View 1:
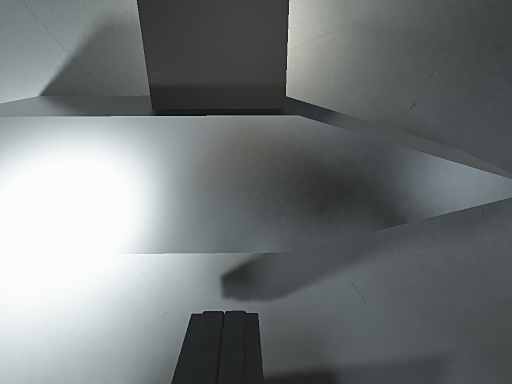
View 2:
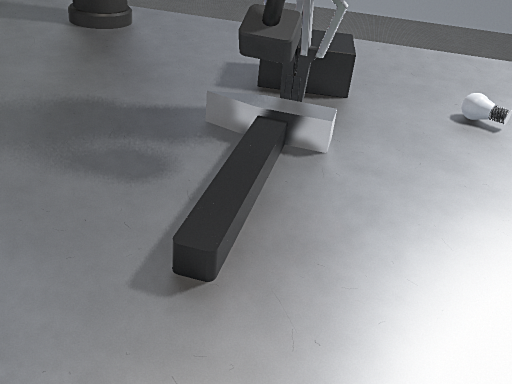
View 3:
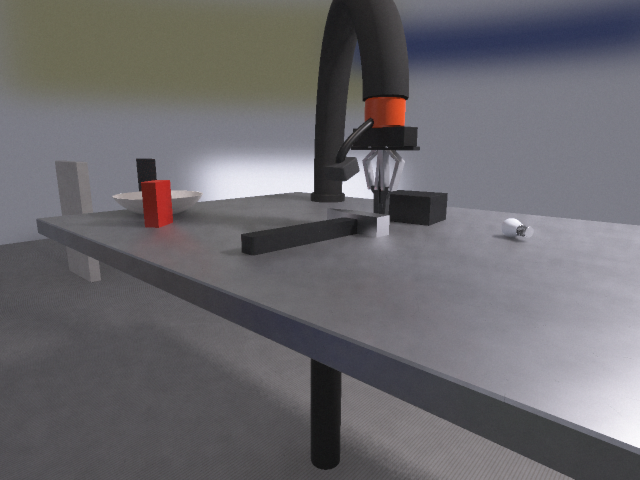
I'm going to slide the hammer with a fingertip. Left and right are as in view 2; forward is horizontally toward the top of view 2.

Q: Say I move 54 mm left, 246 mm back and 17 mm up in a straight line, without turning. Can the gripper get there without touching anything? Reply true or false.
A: false
